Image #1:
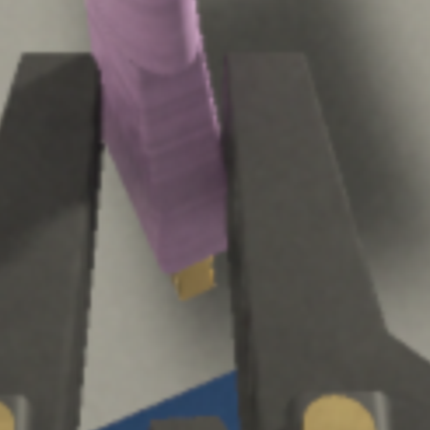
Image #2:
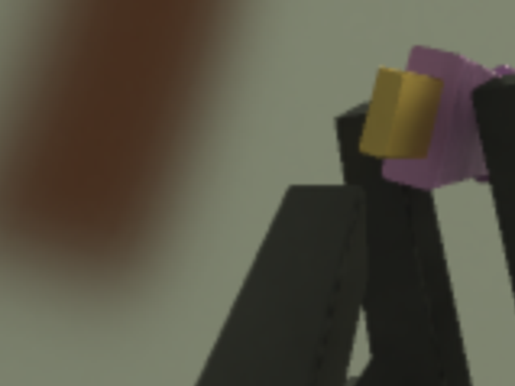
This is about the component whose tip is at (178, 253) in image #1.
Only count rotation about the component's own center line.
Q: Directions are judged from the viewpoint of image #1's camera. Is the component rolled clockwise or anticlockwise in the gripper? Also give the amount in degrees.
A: Anticlockwise, 22.6°
